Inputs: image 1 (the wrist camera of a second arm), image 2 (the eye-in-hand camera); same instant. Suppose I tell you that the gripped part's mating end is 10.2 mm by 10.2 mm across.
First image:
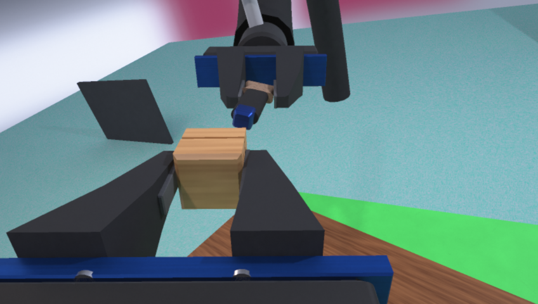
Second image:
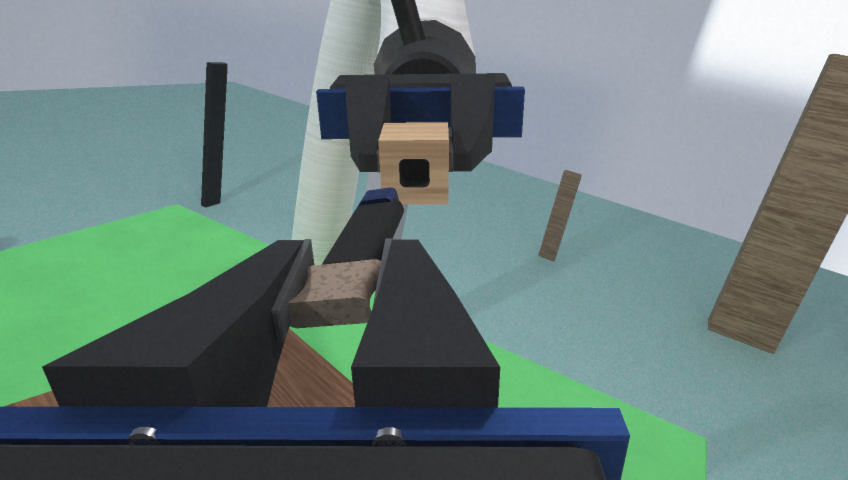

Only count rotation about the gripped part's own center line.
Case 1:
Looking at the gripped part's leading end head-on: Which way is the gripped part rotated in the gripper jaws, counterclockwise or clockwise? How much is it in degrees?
Clockwise, 11°
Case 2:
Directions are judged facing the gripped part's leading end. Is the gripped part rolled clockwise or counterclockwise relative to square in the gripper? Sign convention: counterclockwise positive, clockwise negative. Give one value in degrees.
-11
